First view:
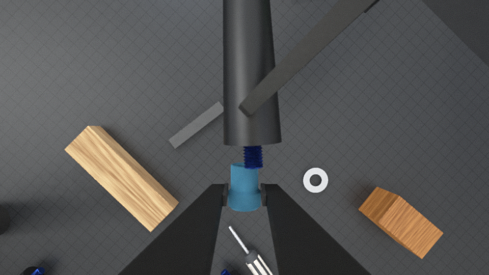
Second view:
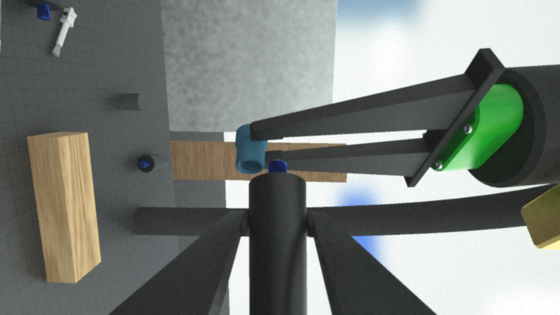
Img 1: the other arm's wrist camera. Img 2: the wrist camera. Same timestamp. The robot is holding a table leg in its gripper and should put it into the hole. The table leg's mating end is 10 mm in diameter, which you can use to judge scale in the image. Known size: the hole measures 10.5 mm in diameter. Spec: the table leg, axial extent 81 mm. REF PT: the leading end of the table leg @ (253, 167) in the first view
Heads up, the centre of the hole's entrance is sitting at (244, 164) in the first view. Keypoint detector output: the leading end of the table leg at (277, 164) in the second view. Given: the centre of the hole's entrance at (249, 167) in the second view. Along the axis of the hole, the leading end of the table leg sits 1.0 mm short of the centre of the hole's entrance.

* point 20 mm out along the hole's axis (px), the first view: (244, 128)
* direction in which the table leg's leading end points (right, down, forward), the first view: [0.05, 1.00, 0.08]
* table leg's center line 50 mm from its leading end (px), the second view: (278, 264)
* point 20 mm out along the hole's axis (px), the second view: (247, 201)
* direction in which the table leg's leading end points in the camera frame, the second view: [-0.01, -0.85, 0.52]
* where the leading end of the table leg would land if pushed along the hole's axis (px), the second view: (277, 162)
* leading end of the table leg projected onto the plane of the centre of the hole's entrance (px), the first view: (253, 169)
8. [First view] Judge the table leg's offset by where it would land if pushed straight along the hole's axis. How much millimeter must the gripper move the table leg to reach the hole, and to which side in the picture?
4.8 mm to the left
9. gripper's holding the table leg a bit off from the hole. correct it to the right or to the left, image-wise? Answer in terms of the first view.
to the left
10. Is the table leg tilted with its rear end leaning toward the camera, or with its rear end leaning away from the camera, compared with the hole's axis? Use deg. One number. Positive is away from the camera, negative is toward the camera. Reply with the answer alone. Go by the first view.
-1
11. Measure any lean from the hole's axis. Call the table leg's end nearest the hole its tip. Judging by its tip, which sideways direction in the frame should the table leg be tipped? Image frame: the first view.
Left
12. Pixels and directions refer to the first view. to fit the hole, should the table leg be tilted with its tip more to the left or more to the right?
left
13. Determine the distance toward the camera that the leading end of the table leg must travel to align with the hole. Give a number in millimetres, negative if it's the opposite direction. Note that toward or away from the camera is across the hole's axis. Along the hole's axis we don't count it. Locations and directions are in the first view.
-14.5
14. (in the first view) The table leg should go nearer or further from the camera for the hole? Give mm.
Further, 14.5 mm.
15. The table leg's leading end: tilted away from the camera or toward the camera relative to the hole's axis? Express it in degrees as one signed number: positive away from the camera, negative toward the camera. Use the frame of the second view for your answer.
-3
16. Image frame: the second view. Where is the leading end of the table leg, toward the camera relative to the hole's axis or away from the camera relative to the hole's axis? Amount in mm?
toward, 5.3 mm
